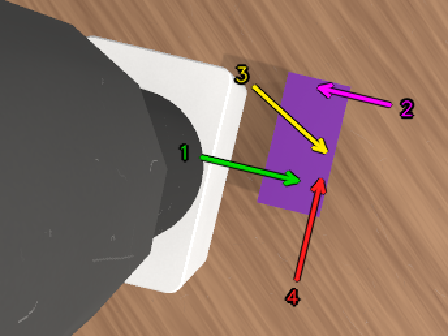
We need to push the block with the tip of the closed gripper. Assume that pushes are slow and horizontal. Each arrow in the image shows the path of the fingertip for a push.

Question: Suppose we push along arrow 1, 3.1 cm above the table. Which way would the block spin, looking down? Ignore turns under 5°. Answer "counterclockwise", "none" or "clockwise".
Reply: counterclockwise
